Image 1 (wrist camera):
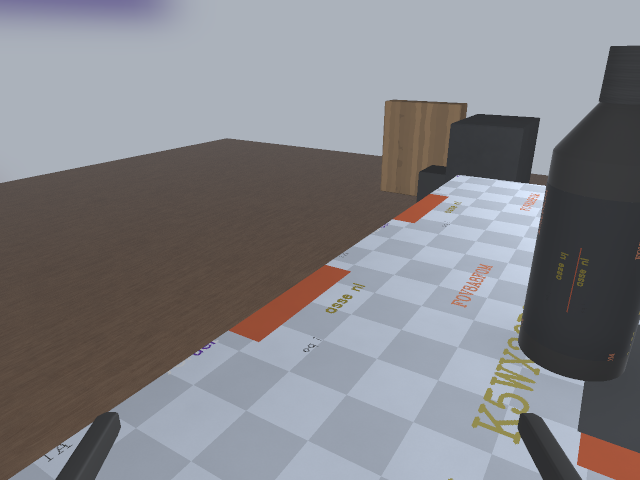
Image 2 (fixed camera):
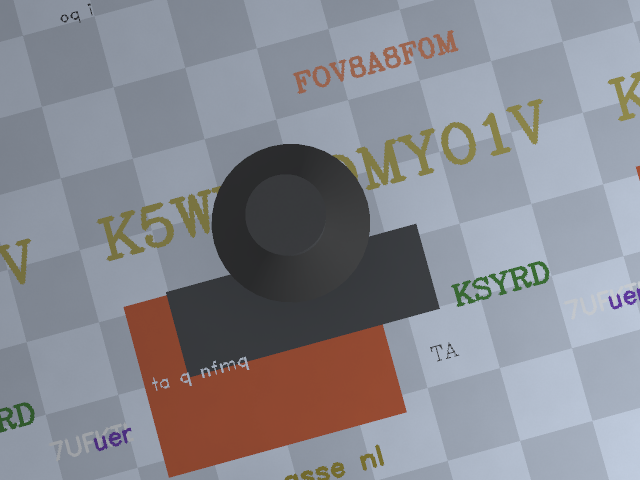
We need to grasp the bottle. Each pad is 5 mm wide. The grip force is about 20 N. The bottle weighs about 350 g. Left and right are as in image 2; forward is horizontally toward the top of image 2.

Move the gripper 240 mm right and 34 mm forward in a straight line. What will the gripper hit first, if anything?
The bottle
